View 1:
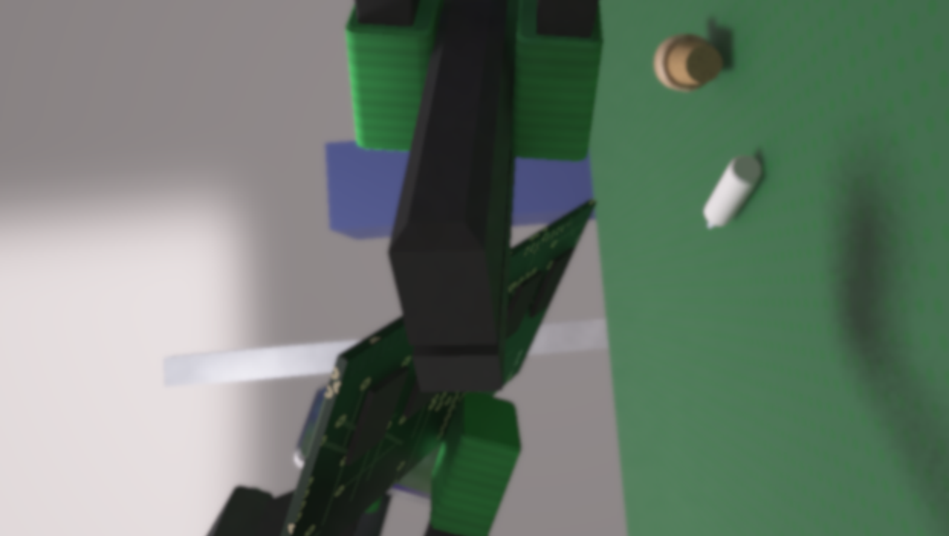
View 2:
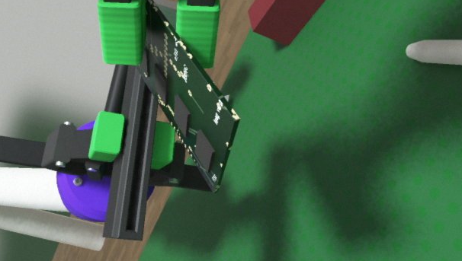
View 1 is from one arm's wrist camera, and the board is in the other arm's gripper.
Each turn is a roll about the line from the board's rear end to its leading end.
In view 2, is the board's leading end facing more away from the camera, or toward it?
away

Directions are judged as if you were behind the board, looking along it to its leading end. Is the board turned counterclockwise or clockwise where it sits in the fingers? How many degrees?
31 degrees counterclockwise

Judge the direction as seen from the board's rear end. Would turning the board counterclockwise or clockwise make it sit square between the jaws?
clockwise

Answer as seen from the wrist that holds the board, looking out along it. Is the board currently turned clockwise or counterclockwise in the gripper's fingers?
counterclockwise
